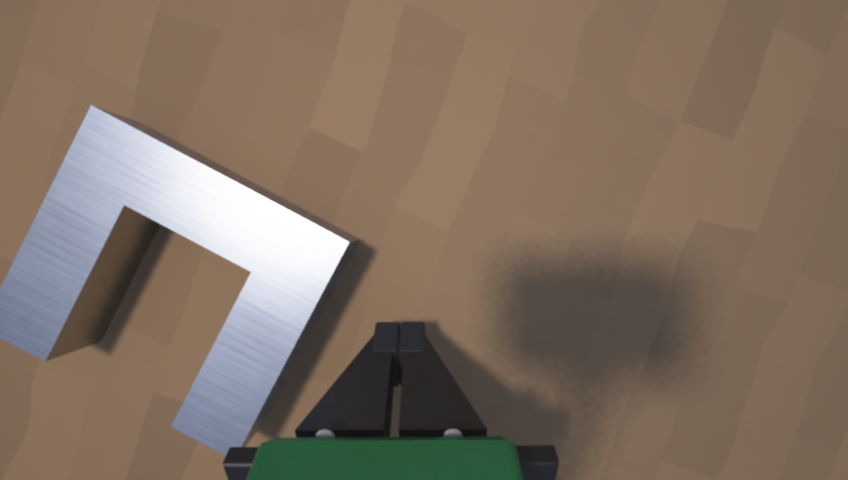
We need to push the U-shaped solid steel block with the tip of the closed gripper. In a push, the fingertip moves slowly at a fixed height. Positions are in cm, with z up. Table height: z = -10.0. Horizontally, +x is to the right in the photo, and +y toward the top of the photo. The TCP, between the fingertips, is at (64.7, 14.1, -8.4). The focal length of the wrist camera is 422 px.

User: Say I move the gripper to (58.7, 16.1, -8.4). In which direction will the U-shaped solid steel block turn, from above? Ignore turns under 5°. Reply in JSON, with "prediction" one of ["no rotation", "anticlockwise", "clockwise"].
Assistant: {"prediction": "no rotation"}

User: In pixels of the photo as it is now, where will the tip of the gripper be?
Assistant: (249, 287)

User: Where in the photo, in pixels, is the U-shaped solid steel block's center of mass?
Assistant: (192, 264)

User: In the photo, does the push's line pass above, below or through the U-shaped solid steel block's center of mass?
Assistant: Through it

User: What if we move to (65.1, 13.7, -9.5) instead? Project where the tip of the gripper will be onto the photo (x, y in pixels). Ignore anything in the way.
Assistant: (412, 340)

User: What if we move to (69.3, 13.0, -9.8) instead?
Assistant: (509, 355)

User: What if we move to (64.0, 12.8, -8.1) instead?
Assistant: (382, 373)
